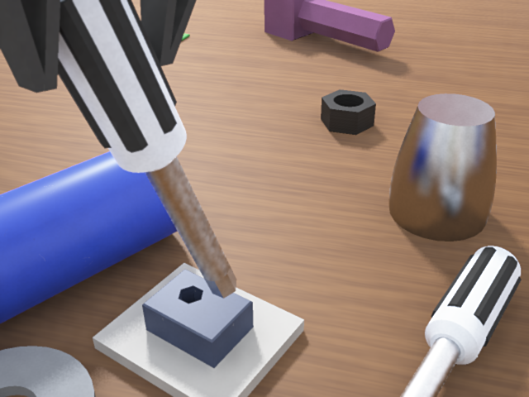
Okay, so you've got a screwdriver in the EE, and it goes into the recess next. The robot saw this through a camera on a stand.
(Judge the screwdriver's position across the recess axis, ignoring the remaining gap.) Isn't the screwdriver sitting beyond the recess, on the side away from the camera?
No
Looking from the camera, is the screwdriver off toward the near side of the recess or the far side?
Near side
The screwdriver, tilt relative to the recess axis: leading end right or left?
right
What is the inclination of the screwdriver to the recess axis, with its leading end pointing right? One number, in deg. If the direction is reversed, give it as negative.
15
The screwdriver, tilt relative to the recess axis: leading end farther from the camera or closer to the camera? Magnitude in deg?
farther, 13 degrees
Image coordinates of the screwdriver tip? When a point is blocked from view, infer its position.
(225, 287)
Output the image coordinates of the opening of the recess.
(190, 294)
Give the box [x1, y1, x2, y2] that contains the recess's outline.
[178, 285, 203, 303]
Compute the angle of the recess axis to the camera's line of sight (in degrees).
47 degrees
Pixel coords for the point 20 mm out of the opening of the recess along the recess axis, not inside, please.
(185, 245)
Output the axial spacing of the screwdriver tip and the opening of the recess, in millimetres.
11 mm
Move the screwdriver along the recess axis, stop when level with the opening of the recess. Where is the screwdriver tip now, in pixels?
(226, 314)
